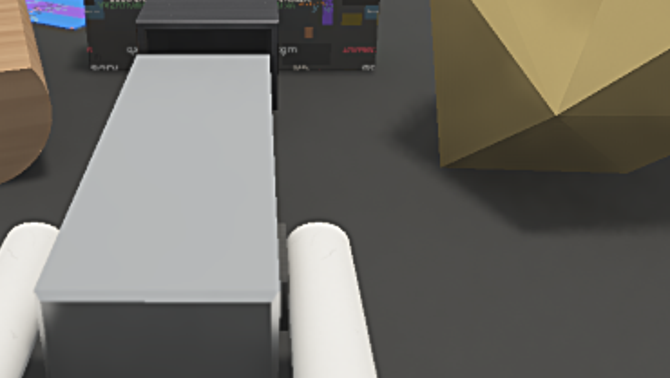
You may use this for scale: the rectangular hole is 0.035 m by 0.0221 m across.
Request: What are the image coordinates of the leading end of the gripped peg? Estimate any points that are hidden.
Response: (204, 91)
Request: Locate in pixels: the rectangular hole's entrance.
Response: (208, 67)
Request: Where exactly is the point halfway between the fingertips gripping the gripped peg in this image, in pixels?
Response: (177, 247)
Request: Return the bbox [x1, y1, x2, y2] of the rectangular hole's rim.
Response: [146, 31, 268, 102]
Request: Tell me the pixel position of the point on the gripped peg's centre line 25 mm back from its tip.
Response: (197, 132)
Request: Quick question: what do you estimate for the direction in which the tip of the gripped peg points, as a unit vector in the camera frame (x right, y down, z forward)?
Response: [0.00, -0.40, 0.92]
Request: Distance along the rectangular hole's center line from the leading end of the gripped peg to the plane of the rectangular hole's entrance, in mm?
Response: 18.0 mm
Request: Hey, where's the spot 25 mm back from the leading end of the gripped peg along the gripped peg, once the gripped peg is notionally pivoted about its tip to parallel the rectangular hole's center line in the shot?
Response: (197, 132)
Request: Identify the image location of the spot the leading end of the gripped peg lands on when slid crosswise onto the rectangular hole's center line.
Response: (204, 91)
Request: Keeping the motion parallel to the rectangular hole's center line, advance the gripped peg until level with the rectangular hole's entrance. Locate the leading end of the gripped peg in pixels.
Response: (208, 67)
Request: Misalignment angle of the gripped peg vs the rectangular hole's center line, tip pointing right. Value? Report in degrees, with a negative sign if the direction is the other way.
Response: 0
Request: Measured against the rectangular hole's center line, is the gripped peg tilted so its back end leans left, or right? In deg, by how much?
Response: 0°
